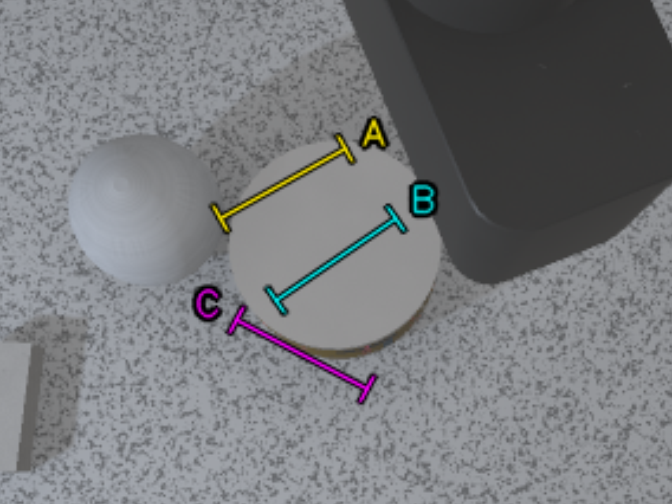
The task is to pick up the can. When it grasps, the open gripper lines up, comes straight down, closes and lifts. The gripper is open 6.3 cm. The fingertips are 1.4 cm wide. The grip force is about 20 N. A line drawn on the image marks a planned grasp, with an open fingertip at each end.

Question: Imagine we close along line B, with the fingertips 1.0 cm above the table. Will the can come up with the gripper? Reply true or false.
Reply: false
